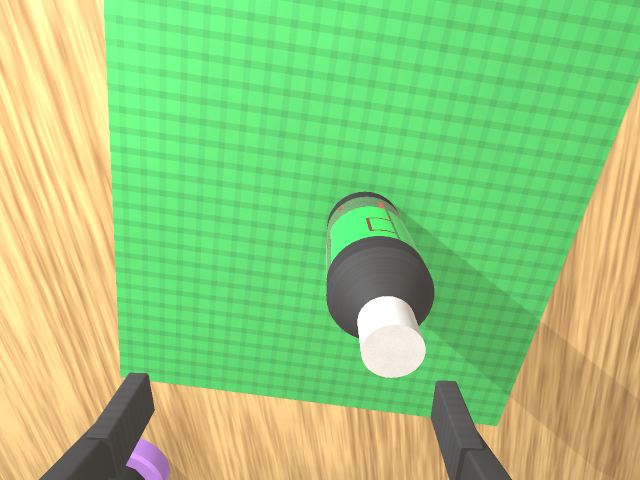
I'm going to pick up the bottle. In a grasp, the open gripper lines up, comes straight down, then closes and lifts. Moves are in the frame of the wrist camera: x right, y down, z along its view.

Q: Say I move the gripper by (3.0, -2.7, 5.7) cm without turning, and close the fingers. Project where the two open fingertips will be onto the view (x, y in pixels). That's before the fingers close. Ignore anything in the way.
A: (265, 290) and (462, 294)

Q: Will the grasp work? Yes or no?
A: No
